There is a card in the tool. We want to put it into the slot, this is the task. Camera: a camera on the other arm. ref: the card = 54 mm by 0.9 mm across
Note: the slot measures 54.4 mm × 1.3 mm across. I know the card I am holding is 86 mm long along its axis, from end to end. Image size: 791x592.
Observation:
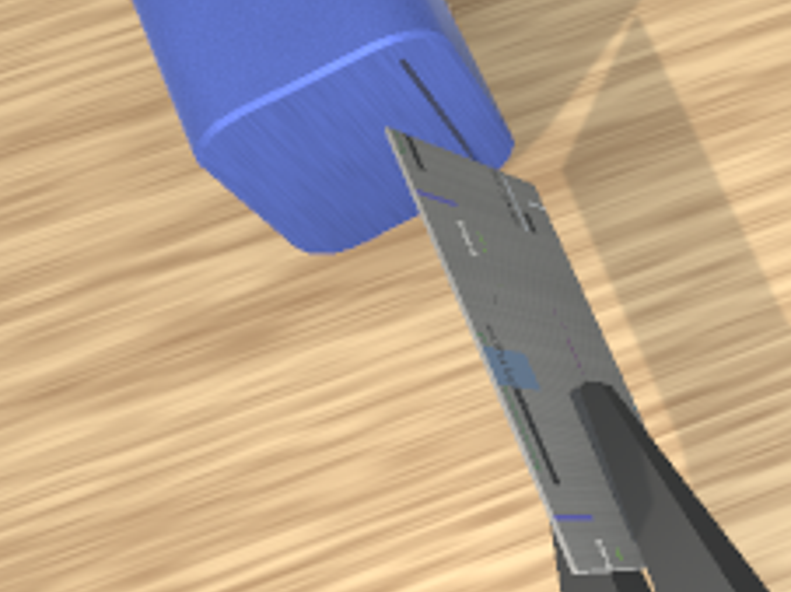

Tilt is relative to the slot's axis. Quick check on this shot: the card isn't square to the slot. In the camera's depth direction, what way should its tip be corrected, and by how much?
Away from the camera, 2°
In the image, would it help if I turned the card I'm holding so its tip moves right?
No
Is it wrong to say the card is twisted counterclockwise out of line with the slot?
No
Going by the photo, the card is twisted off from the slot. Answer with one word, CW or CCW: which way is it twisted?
CCW
